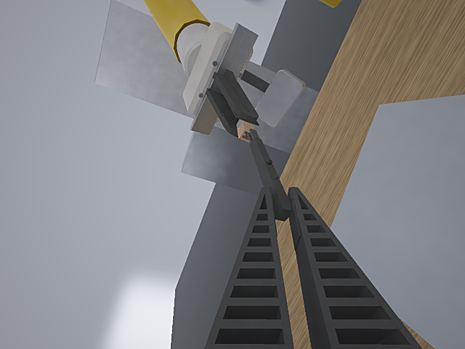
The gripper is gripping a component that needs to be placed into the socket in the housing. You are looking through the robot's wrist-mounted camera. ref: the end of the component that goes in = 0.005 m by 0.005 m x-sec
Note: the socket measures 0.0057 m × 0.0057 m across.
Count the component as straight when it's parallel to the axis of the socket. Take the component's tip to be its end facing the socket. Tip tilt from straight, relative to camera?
6° toward the camera.

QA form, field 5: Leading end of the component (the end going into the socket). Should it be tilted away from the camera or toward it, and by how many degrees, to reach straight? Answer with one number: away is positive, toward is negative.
6°

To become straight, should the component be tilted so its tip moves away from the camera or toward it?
It should be tilted so its tip moves away from the camera.

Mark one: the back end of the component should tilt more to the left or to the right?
left

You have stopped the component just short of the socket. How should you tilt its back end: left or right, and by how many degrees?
Left, 4°

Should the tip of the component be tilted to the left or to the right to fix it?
The tip should be tilted to the right.

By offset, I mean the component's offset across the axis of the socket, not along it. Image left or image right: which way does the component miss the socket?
Image right

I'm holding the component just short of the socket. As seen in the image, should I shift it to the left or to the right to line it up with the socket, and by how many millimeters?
To the left, 3.7 mm

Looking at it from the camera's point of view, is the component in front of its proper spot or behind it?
front
